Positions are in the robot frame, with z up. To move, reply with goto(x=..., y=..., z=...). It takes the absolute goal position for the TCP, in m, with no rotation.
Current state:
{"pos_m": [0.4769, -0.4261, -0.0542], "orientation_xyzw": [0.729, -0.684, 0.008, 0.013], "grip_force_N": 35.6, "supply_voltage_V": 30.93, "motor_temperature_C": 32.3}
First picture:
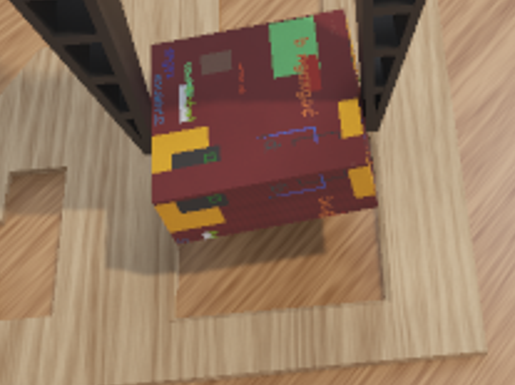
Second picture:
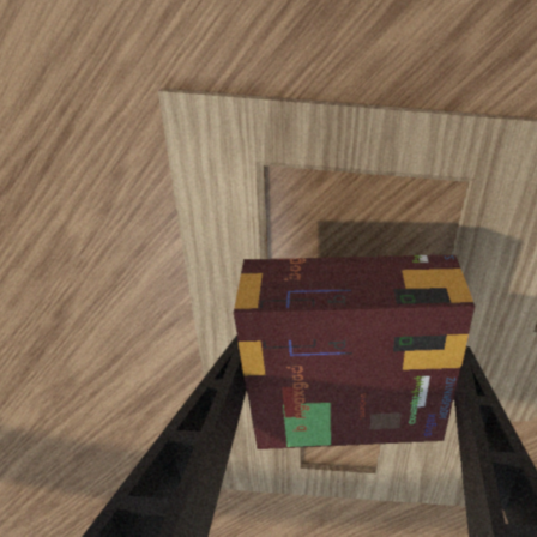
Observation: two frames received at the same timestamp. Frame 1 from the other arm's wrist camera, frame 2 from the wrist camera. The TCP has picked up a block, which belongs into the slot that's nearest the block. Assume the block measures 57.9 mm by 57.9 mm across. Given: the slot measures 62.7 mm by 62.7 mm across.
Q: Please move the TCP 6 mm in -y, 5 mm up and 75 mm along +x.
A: goto(x=0.5519, y=-0.4321, z=-0.0492)

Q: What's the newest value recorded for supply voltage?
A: 30.93 V
